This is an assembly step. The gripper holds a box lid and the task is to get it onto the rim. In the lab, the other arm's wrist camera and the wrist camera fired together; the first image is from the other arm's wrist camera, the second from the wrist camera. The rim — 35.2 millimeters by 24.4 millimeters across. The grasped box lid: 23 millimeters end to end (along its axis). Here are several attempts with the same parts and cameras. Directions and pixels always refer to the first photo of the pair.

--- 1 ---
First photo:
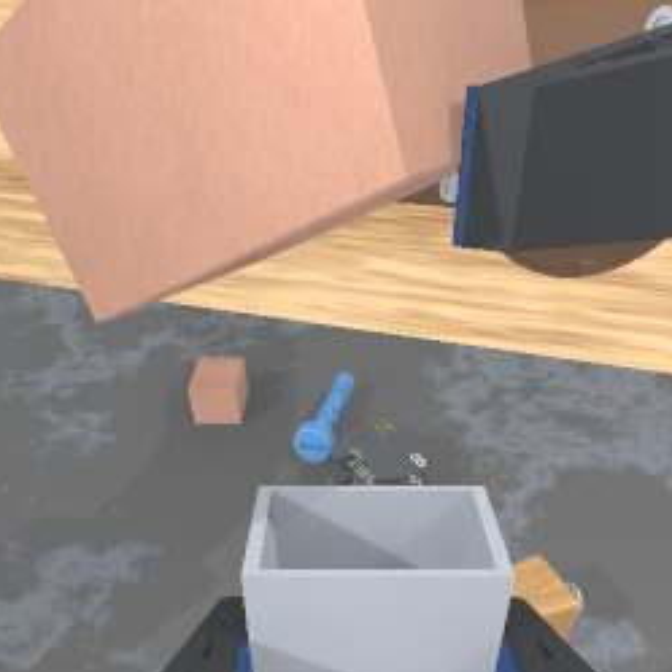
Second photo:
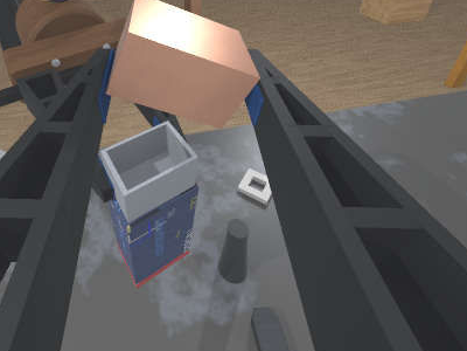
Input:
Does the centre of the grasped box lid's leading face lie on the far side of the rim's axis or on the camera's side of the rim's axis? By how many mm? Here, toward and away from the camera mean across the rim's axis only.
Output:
camera's side, 0.3 mm
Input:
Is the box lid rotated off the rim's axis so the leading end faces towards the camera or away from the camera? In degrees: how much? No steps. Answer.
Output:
towards, 10°
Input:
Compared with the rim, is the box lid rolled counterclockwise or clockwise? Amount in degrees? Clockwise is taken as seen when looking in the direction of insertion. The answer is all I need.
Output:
clockwise, 32°
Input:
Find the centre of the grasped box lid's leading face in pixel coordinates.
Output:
[309, 234]
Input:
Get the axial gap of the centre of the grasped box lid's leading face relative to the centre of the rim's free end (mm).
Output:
35.5 mm

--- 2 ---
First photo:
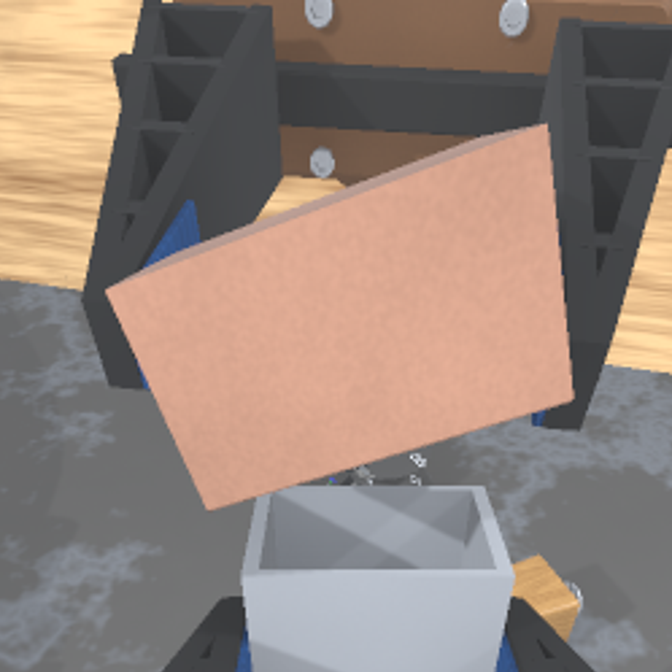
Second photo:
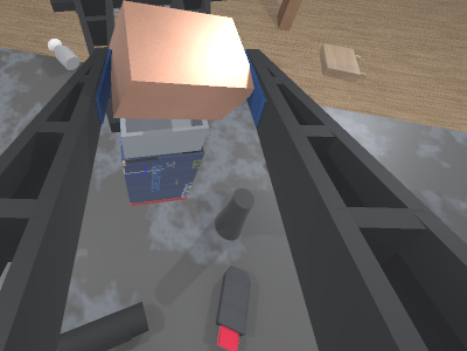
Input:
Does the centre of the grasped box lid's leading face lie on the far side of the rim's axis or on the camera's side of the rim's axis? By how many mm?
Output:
camera's side, 0.4 mm
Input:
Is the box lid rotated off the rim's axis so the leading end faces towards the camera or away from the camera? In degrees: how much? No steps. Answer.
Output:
towards, 4°
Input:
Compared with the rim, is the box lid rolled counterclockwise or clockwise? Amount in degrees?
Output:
counterclockwise, 1°
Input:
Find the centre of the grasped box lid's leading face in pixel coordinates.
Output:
[375, 417]
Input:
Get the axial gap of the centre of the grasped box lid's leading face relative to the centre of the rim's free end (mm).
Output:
15.9 mm

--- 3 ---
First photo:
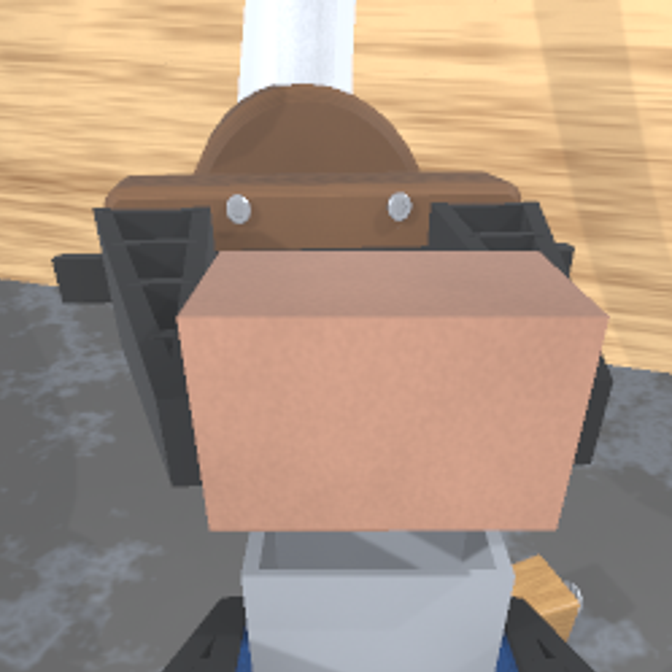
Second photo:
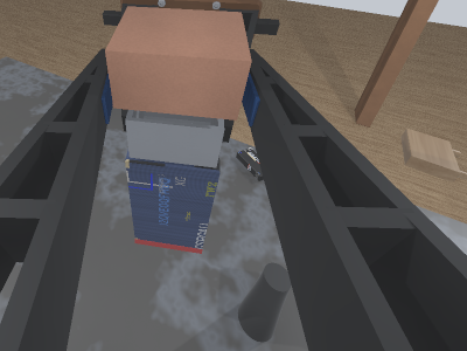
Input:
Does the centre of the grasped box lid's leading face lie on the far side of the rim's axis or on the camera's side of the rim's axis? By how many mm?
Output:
far side, 0.2 mm
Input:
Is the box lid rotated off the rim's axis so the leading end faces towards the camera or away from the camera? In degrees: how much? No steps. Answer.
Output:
0°
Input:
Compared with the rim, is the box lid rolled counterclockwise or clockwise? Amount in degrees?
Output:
0°
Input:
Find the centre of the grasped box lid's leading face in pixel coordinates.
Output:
[377, 473]
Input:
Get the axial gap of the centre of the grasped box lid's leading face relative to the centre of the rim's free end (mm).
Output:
8.0 mm

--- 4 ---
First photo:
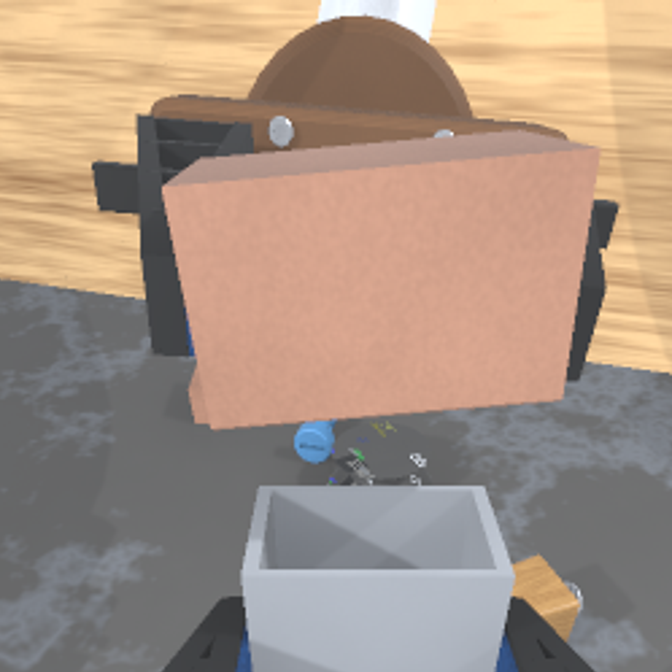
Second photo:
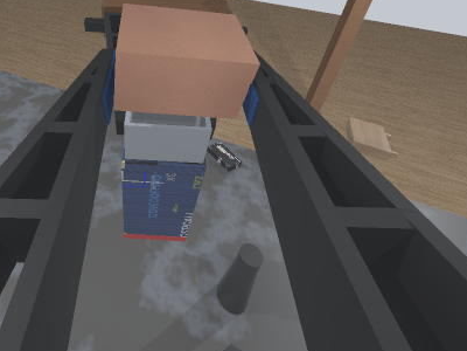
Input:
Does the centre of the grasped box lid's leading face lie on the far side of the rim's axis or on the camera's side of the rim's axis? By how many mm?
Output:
far side, 7.8 mm
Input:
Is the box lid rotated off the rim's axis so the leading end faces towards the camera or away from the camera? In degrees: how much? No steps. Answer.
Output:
0°
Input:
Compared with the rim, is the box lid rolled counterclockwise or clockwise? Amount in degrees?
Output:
counterclockwise, 3°
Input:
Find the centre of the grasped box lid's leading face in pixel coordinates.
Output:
[375, 373]
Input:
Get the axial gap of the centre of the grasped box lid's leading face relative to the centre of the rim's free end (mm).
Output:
18.5 mm

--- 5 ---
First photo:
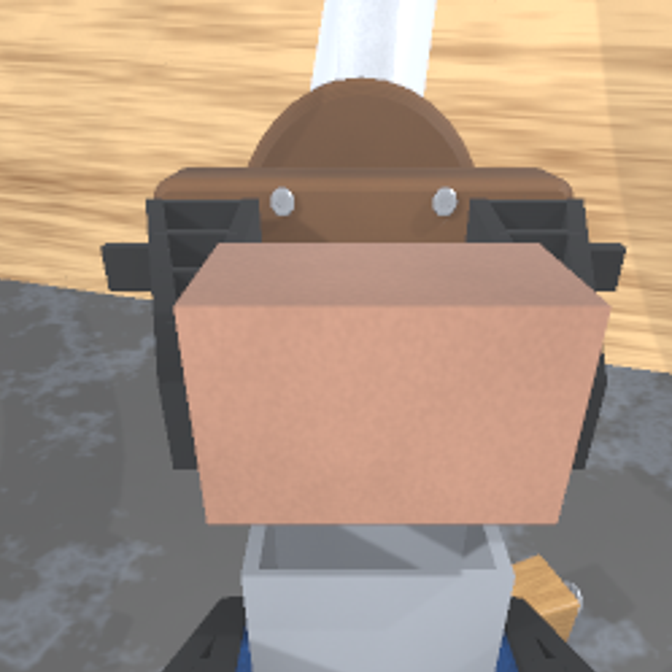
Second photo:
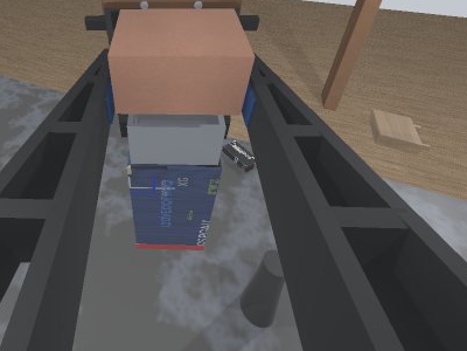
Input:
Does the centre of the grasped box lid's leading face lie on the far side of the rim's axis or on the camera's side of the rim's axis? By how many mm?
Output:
0.0 mm
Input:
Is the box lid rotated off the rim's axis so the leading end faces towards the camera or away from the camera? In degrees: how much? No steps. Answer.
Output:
0°
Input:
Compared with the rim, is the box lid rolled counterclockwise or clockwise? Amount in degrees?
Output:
0°
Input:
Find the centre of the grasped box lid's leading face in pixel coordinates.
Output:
[376, 467]
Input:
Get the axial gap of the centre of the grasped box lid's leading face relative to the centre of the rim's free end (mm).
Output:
8.9 mm

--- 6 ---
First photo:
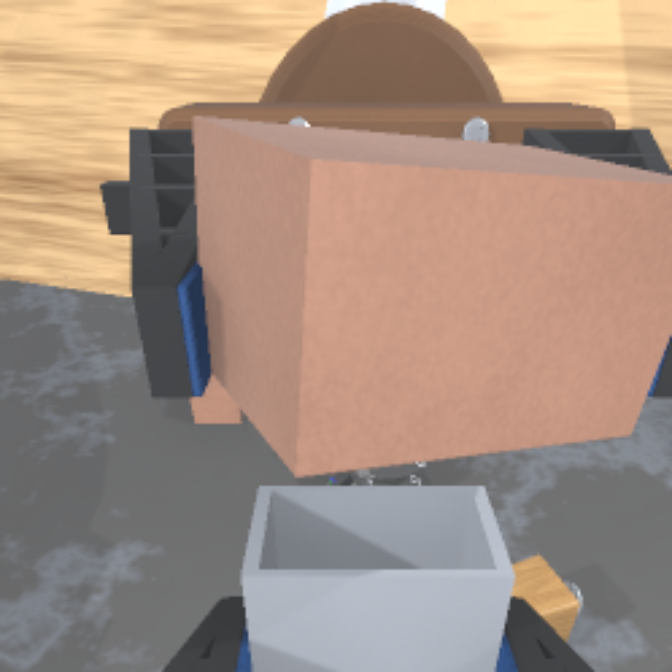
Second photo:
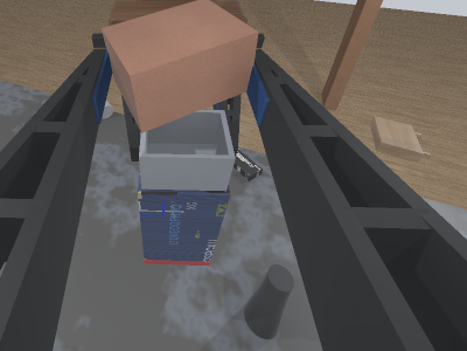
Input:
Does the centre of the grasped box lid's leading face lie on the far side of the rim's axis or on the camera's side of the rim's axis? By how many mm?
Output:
camera's side, 4.8 mm
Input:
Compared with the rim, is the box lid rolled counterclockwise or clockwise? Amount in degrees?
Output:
counterclockwise, 25°
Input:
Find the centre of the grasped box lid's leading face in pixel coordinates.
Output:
[410, 400]
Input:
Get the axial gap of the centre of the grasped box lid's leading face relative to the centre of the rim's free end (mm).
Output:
19.8 mm
